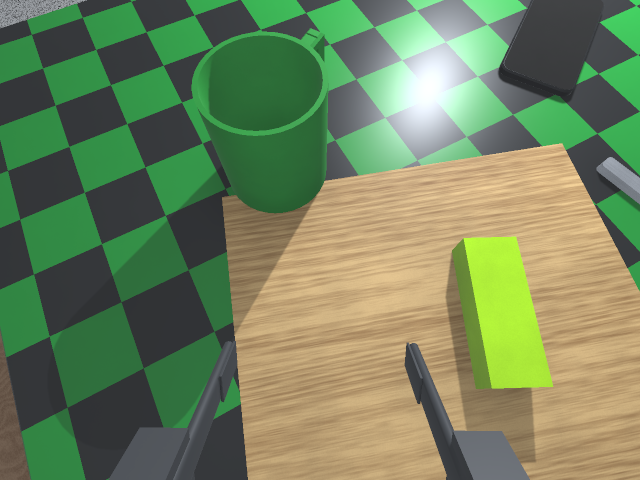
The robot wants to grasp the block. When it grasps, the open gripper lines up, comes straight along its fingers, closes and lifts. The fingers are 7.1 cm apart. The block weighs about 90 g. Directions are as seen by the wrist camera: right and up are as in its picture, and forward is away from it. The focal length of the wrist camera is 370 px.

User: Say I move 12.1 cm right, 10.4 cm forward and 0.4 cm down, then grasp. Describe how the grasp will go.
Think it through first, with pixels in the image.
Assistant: Open fingertips: (443, 313) and (544, 314)
Their height above the table: 1.3 cm
Way in: clear.
The fingers overlap it by 2.1 cm from their tips.
Width at the pads: 3.7 cm
Once gripped, the pads press on it head-on.
Weight: about 90 g
Center of mass: (496, 310)
The pads can hold that.
Answer: It's held firmly, and lifts cleanly.

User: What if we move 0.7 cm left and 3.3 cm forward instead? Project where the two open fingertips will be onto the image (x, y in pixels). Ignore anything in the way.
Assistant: (237, 332) and (376, 333)

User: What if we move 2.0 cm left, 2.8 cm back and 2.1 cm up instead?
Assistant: (162, 316) and (367, 318)

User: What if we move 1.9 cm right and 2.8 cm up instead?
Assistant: (281, 286) and (450, 287)

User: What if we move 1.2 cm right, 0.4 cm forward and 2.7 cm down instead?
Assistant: (265, 411) and (430, 413)

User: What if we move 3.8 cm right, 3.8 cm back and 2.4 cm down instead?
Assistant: (329, 462) and (552, 465)

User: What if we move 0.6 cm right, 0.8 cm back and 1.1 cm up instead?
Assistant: (246, 329) and (424, 331)

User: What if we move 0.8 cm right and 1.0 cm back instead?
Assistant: (251, 359) and (431, 361)
